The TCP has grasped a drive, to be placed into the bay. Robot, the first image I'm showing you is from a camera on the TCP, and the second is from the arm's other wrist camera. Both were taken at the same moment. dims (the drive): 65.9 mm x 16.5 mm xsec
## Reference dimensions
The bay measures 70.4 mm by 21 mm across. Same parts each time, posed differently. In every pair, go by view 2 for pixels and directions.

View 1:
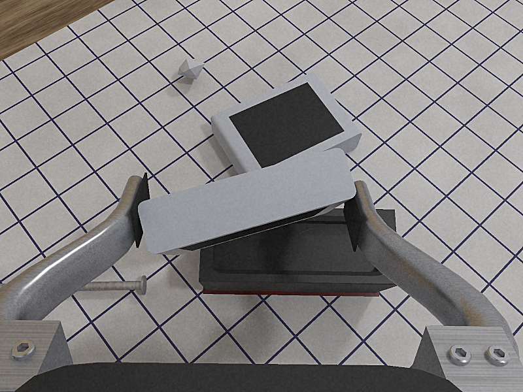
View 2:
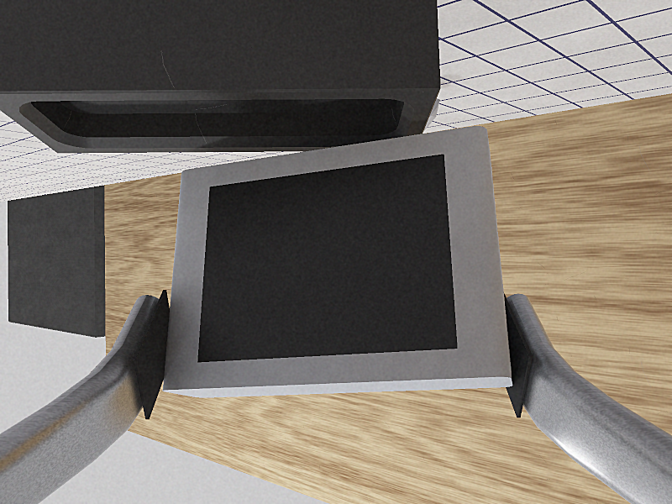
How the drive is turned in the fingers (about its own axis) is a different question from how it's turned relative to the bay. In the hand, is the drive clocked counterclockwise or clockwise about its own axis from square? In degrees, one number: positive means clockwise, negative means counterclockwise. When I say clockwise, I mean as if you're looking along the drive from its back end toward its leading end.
-17

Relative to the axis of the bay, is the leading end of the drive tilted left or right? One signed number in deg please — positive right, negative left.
1
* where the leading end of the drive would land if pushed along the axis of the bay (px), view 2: (332,144)
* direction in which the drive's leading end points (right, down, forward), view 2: [0.00, -0.95, 0.32]

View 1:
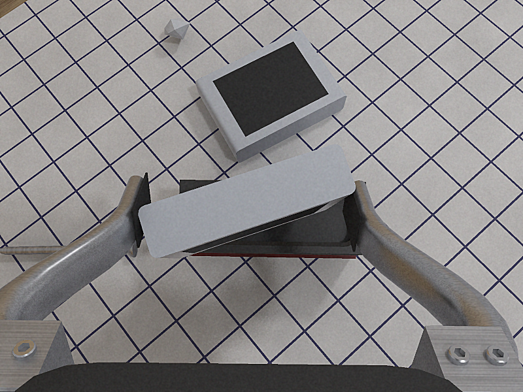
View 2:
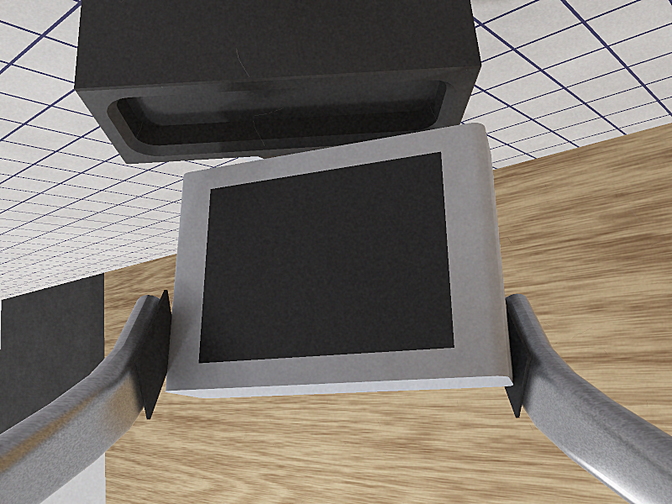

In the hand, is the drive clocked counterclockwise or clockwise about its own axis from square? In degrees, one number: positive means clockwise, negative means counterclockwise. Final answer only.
-20

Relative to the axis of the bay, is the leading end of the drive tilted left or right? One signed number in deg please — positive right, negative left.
4
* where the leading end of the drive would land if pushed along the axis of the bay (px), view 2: (328,118)
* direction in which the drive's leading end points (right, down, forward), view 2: [0.00, -0.95, 0.32]

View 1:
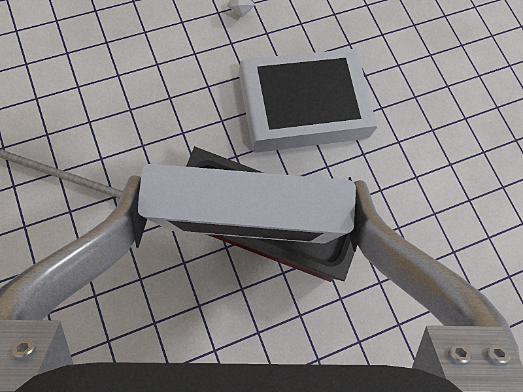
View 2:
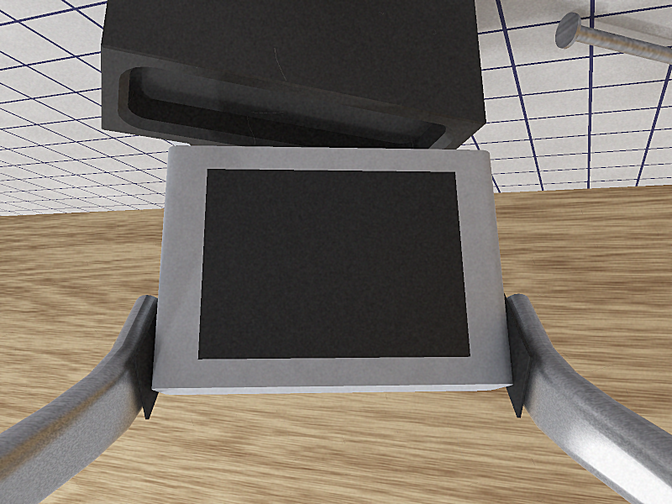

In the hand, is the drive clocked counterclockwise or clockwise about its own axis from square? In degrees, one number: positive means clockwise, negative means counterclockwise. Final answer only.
4

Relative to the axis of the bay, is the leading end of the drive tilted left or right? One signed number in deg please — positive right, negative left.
-1
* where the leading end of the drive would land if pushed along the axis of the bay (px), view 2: (330,120)
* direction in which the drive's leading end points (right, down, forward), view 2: [-0.02, -0.96, 0.29]
